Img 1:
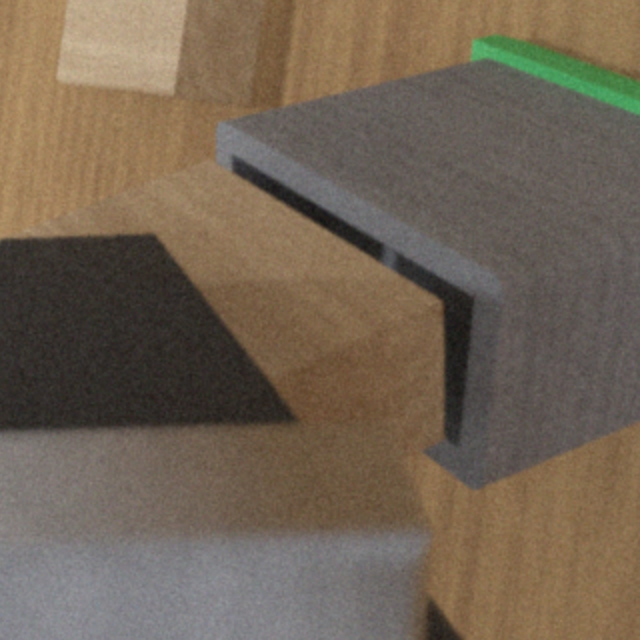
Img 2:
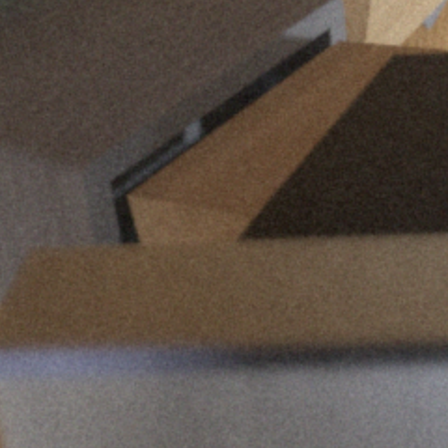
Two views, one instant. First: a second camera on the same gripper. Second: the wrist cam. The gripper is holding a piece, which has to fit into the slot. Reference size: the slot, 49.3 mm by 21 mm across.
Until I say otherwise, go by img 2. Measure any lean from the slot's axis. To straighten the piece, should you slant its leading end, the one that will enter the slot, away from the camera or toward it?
toward
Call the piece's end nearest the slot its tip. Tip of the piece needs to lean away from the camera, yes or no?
No
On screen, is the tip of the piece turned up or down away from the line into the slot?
down
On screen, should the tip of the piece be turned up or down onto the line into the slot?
up
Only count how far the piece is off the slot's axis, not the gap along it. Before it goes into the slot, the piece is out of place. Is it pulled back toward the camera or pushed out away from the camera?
Pushed out
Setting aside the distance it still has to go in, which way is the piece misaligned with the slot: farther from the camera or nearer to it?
Farther
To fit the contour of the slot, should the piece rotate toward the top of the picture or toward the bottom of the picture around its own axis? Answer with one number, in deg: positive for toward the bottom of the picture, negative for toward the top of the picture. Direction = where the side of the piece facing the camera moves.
0
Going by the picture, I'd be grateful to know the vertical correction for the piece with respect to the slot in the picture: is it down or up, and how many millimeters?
Up, 1 mm
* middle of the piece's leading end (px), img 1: (322, 284)
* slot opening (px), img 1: (335, 288)
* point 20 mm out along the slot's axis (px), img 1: (207, 328)
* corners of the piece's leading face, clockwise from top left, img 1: (220, 165), (443, 301), (445, 425), (231, 271)
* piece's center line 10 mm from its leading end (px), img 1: (259, 311)
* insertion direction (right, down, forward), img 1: [0.88, -0.22, 0.41]
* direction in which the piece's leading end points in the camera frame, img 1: [0.87, -0.33, 0.36]
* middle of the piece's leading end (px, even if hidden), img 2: (253, 169)
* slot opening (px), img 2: (240, 159)
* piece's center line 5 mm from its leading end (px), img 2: (281, 173)
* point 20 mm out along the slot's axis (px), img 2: (357, 190)
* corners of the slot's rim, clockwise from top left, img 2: (109, 181), (330, 27), (340, 142), (134, 316)
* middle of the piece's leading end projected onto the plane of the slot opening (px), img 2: (242, 166)
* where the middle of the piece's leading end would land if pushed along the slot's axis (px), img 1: (335, 280)
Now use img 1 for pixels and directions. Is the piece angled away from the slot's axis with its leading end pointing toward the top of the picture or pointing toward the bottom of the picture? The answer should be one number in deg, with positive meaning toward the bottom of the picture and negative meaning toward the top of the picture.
-5
